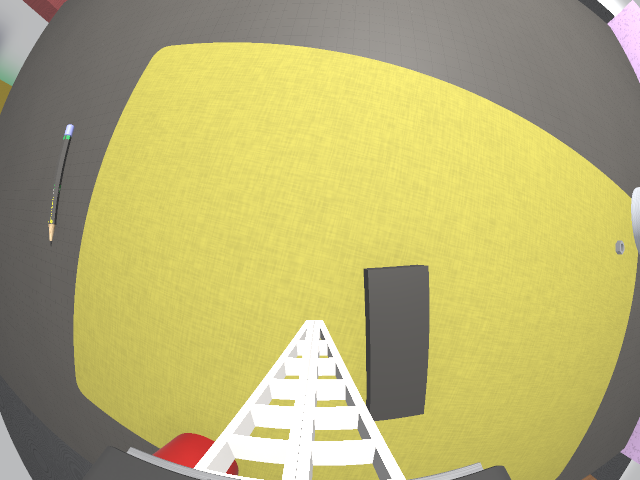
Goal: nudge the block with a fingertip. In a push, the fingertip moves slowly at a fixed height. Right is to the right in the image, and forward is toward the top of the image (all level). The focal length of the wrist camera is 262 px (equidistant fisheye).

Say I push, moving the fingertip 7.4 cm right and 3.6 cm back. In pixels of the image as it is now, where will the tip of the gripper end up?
(431, 374)

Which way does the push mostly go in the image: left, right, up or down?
right

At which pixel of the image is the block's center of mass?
(396, 345)

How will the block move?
It slides, and turns counterclockwise by about 40° (seen from above).
